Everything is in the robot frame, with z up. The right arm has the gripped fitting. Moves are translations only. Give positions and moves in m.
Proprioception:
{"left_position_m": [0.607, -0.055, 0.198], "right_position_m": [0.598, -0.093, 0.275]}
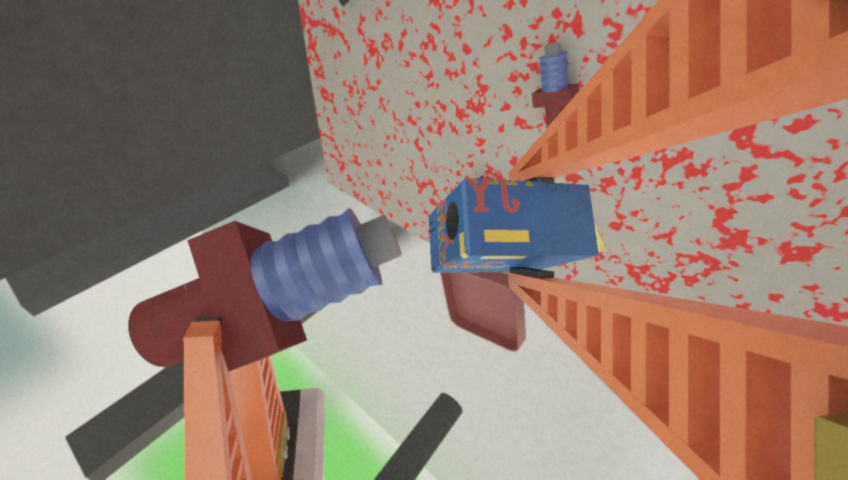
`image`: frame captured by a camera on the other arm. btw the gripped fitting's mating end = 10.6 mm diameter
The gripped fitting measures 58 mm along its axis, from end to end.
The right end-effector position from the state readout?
[0.598, -0.093, 0.275]
